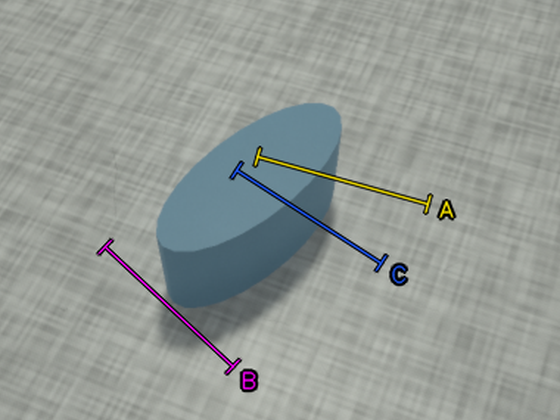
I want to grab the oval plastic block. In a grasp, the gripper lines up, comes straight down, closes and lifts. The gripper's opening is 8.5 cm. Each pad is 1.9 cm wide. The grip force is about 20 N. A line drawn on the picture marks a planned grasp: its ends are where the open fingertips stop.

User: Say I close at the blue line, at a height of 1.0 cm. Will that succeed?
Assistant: Yes.
